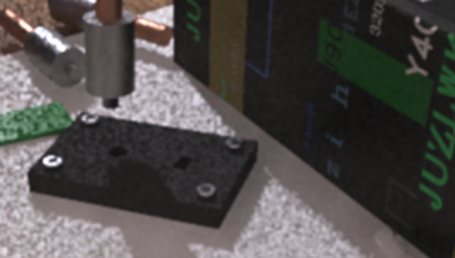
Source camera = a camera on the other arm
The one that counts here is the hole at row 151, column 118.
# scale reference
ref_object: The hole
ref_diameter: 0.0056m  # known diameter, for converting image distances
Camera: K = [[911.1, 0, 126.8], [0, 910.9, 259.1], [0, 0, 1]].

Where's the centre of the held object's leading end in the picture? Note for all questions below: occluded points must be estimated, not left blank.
[110, 106]
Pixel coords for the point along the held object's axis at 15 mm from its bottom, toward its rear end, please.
[110, 57]
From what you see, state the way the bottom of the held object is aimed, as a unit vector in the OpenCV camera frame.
[0.01, 0.83, 0.55]
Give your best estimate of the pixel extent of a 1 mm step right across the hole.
3.4
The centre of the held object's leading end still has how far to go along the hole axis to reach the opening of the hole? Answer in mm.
10.3 mm
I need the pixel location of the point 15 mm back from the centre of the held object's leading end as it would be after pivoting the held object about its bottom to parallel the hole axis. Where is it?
[108, 58]
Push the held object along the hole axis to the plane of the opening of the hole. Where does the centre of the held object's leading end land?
[112, 137]
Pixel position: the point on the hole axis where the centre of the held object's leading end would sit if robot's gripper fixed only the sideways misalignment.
[116, 119]
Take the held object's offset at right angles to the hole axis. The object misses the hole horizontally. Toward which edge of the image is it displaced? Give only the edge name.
left
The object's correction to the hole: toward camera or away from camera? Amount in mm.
Toward camera, 8.3 mm.
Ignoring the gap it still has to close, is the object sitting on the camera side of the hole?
No
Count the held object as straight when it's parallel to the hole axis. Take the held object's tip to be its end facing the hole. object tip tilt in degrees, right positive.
-2
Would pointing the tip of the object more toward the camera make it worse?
Yes
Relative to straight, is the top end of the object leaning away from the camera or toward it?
It leans 4 degrees away from the camera.
